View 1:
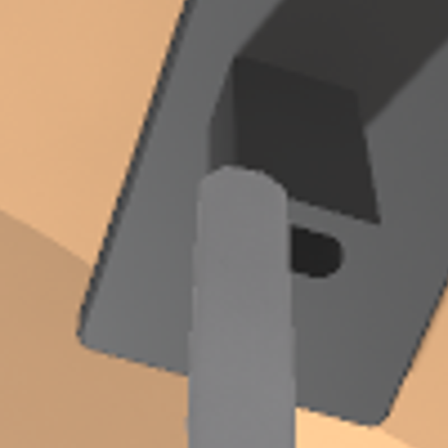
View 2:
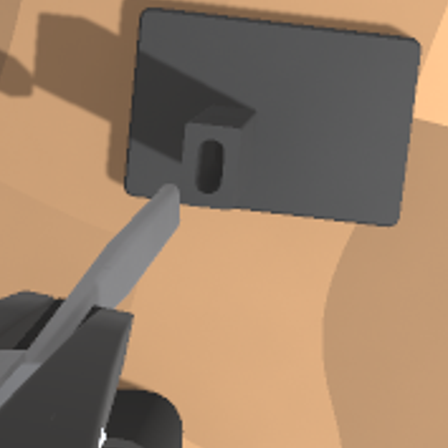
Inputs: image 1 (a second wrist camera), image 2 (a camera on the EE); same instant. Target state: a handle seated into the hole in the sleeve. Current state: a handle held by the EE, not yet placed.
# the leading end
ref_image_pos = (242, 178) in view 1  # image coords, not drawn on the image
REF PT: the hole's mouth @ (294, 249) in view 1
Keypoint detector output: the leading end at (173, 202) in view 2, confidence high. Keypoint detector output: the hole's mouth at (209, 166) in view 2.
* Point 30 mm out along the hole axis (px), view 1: (306, 383)
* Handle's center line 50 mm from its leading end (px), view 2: (122, 263)
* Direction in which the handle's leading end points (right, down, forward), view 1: [0.01, -0.50, 0.86]
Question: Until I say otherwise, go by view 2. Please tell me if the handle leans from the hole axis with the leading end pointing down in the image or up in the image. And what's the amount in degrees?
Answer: Up, 1°
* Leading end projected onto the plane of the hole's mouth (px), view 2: (173, 202)
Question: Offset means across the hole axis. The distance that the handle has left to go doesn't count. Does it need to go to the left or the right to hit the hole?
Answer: right
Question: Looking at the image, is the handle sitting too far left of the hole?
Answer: Yes
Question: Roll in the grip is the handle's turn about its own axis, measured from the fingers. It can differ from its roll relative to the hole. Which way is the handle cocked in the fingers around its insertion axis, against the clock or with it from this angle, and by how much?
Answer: Against the clock, 14°
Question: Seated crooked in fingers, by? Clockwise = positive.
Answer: -14°
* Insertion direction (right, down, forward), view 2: [0.03, -0.13, 0.99]
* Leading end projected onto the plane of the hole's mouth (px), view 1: (242, 177)
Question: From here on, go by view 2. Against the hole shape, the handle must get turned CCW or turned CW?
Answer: CW
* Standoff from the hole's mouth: 0.2 mm
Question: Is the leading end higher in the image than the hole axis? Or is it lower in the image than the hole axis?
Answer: Lower
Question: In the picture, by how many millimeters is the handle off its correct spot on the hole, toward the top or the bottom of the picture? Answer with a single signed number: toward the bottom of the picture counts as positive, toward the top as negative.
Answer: +7.9 mm
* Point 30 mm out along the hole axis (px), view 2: (188, 191)
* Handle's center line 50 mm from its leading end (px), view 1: (241, 408)
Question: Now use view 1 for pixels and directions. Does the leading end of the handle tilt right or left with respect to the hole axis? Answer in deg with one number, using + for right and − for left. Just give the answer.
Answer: 1
